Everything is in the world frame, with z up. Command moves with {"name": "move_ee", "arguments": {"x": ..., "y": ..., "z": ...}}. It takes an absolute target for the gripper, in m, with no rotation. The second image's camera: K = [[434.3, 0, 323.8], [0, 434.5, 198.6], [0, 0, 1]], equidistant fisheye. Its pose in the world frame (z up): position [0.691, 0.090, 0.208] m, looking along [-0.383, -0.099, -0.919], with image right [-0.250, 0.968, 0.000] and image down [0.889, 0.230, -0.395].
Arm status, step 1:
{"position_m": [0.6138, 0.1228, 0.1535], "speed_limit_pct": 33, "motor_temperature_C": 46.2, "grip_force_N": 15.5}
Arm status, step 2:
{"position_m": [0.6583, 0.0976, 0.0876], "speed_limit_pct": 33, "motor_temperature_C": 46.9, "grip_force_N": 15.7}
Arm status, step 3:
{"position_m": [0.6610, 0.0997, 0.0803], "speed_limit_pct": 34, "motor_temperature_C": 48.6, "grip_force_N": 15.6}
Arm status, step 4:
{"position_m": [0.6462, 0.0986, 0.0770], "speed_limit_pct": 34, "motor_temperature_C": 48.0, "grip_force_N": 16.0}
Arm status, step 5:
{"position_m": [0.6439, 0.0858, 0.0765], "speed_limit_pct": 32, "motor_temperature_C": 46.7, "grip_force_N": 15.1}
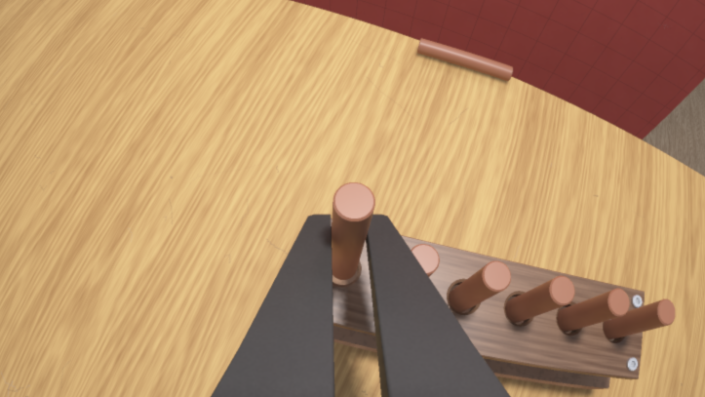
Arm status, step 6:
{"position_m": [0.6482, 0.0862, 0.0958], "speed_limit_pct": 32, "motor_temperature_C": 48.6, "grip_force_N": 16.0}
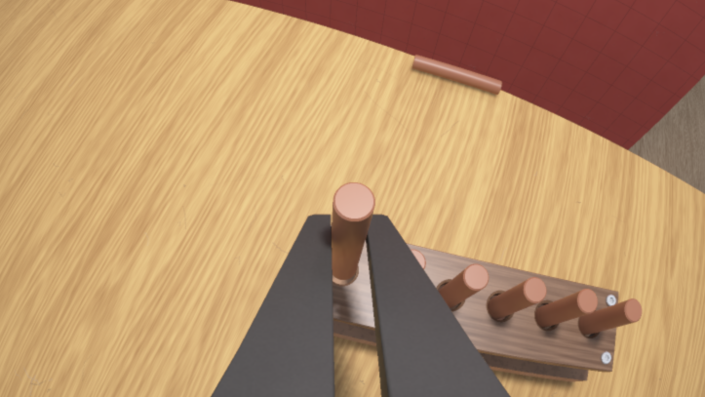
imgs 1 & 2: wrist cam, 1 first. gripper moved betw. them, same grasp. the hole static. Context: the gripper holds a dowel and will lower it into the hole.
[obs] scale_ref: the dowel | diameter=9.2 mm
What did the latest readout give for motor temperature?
48.6 C
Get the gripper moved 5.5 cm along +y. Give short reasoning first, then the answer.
Now at [0.6482, 0.0862, 0.0958]
Move by [0.0000, 0.0550, 0.0000]
x: 0.6482 + 0.0000 = 0.6482
y: 0.0862 + 0.0550 = 0.1412
z: 0.0958 + 0.0000 = 0.0958
Answer: {"name": "move_ee", "arguments": {"x": 0.6482, "y": 0.1412, "z": 0.0958}}
